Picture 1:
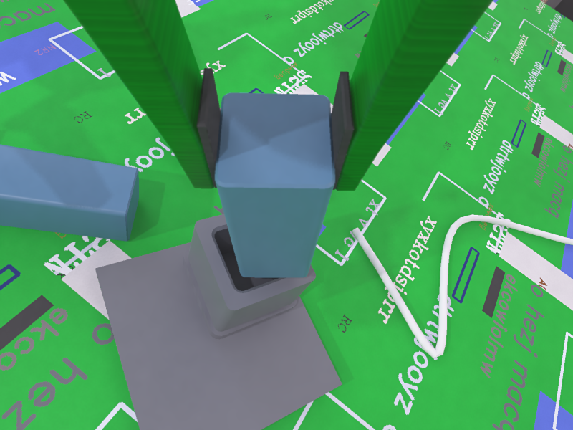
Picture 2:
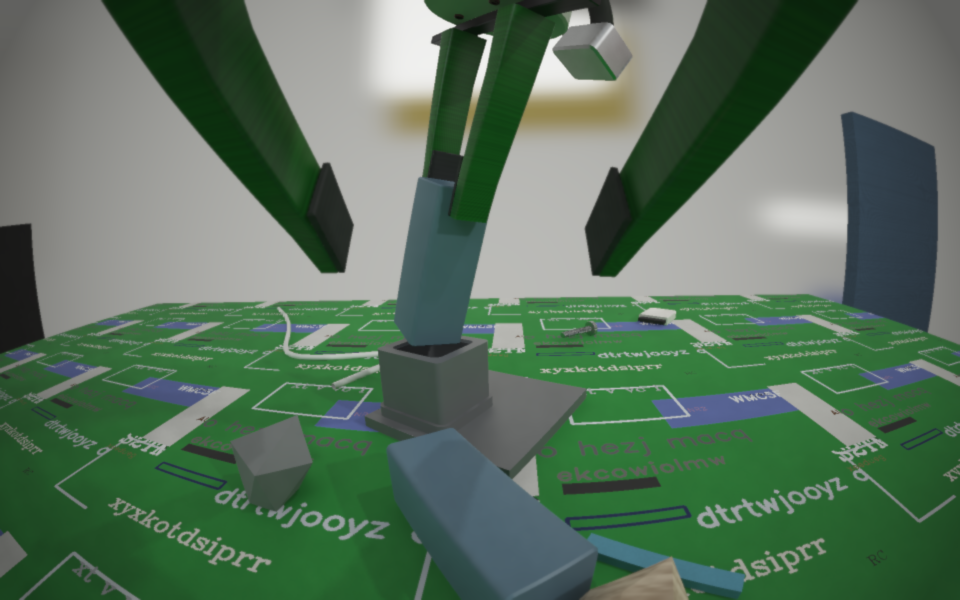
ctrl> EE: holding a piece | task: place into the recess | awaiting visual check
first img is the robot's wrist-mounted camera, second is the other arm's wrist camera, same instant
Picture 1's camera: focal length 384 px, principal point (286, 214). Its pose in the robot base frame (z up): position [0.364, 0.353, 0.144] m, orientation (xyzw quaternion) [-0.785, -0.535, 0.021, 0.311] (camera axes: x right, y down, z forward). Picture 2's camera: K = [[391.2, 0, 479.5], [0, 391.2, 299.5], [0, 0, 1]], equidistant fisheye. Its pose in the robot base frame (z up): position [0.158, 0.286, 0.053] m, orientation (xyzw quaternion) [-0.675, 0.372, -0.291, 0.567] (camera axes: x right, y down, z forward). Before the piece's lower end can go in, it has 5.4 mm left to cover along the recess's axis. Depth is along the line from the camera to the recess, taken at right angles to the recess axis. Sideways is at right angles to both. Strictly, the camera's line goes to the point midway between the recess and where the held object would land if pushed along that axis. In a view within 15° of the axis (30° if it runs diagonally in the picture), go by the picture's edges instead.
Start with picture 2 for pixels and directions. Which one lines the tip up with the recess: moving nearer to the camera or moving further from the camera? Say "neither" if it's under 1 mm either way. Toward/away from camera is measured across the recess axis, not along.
Nearer
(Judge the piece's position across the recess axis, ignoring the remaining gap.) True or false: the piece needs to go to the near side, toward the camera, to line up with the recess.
True
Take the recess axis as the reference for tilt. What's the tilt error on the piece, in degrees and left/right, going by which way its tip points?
12.6° left
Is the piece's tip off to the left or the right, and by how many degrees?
The left, 12.6°
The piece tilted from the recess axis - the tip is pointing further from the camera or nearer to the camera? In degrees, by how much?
Further, 11.8°
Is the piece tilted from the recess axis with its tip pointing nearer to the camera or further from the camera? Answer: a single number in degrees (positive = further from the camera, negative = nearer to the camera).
11.8
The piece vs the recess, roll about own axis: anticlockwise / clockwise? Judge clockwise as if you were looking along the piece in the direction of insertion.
Clockwise
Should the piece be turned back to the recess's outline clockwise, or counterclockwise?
counterclockwise
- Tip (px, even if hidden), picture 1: (274, 245)
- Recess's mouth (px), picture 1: (256, 250)
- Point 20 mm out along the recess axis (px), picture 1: (267, 229)
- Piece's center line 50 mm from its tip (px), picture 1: (275, 192)
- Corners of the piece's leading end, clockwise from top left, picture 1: (244, 217), (305, 217), (306, 276), (241, 276)
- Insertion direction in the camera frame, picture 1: [-0.30, 0.51, 0.81]
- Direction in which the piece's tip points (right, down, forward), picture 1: [-0.03, 0.42, 0.91]
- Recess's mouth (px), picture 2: (433, 344)
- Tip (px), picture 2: (426, 332)
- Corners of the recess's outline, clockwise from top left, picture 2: (393, 347), (430, 334), (472, 341), (436, 357)
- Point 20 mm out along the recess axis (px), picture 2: (430, 308)
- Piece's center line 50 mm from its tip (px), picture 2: (442, 243)
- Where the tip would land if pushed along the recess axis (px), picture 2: (426, 341)
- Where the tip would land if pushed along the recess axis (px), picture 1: (271, 251)
